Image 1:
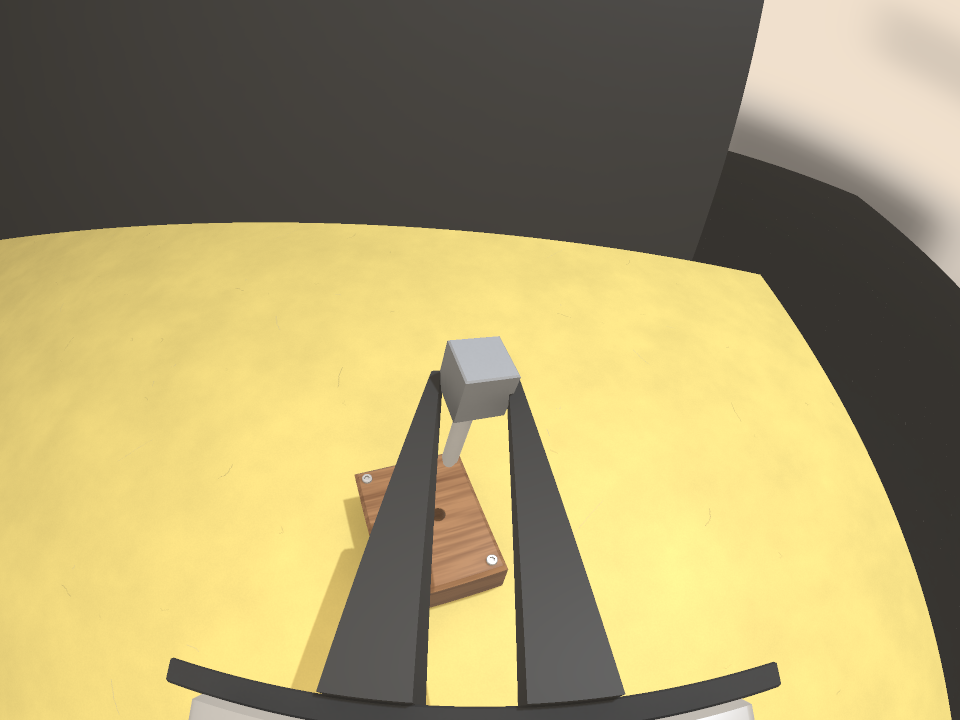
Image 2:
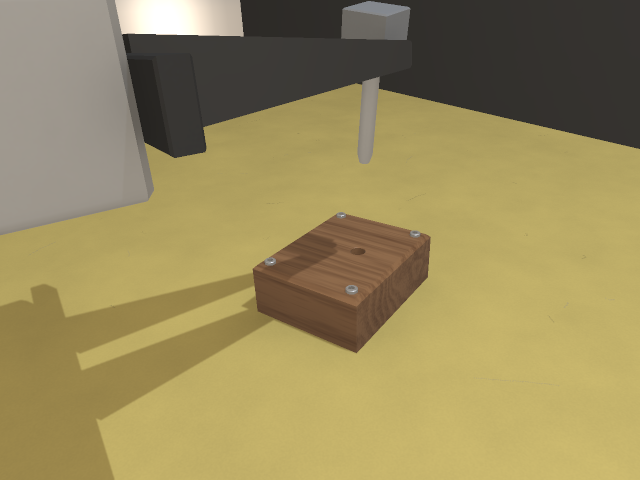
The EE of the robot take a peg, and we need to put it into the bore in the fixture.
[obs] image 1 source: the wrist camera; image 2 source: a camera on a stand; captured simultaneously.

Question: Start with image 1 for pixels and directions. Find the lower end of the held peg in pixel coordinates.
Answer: [448, 462]

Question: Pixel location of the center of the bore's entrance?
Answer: [437, 514]

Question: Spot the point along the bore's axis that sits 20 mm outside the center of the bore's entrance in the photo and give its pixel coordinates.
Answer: [437, 492]

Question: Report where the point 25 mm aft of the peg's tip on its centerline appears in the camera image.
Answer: [461, 423]

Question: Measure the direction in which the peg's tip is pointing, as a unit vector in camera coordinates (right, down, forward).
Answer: [-0.23, 0.69, 0.69]

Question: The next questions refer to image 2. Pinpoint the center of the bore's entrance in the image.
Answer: [357, 251]

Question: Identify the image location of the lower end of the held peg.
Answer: [364, 161]

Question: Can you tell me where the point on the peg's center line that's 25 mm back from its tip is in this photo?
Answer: [369, 99]

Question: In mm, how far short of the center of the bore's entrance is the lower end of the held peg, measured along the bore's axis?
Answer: 41.8 mm

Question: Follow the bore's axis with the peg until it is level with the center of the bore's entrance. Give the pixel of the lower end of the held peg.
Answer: [363, 254]

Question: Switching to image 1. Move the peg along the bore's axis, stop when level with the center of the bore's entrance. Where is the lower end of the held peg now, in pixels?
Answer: [447, 514]

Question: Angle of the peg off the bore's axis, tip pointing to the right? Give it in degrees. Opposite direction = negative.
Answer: -9.0

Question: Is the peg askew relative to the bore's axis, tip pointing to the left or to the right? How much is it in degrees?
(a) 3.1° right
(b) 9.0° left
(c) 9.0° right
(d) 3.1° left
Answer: b

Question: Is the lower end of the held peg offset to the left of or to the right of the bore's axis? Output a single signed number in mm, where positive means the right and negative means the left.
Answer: 4.0

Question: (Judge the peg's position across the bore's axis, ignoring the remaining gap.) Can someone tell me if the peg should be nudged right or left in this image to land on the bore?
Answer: It should be nudged left.

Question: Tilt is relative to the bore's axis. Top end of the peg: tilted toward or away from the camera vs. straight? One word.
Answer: toward

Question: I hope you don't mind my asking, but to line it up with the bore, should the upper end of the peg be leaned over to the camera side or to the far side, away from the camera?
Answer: Far side

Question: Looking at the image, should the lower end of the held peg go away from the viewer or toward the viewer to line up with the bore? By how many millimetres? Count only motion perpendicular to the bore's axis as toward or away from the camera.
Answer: 0.1 mm toward

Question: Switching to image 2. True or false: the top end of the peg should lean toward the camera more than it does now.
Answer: False

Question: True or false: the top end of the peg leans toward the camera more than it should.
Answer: True
